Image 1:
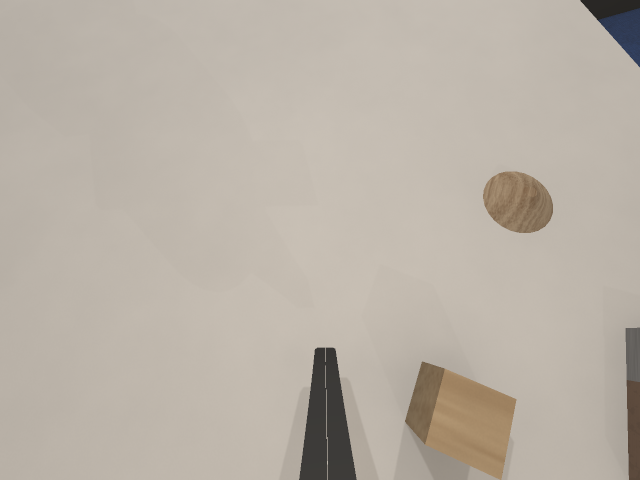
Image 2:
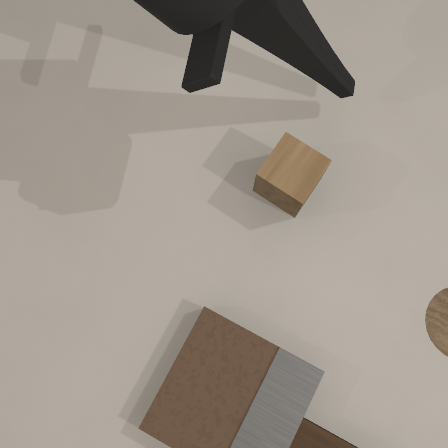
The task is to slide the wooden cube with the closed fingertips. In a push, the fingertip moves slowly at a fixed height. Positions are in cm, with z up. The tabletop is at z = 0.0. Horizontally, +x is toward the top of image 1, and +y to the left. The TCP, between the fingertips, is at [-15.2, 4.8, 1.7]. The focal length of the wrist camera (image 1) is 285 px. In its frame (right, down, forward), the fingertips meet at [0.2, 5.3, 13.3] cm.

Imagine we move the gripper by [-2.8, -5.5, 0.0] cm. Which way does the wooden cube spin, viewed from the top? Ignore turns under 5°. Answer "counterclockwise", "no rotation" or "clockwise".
counterclockwise
